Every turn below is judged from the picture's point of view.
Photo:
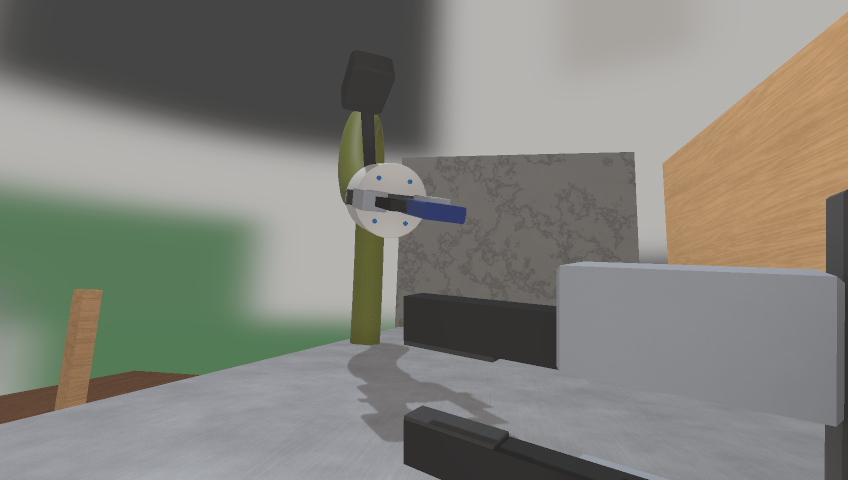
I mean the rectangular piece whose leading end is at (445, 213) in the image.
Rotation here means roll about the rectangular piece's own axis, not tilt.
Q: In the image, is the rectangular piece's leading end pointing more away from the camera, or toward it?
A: Toward
